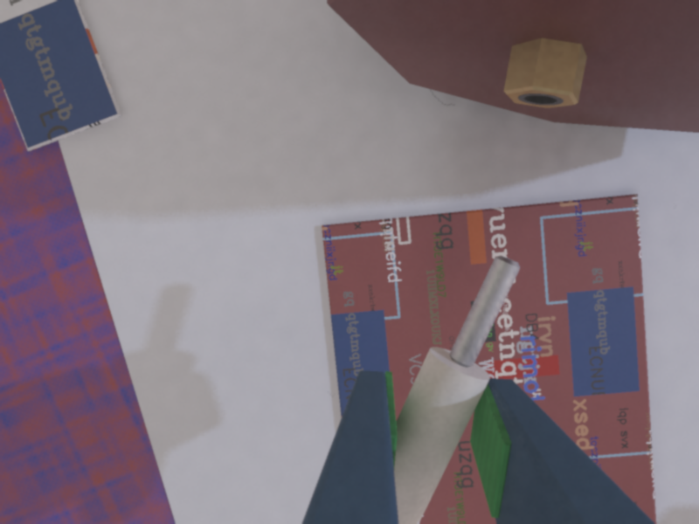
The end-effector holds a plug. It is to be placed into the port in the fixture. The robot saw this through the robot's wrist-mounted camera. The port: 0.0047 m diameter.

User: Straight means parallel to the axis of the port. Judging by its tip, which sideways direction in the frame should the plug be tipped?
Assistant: Left
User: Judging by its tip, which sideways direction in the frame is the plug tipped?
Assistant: Right
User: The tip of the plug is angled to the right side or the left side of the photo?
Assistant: It is angled to the right side.
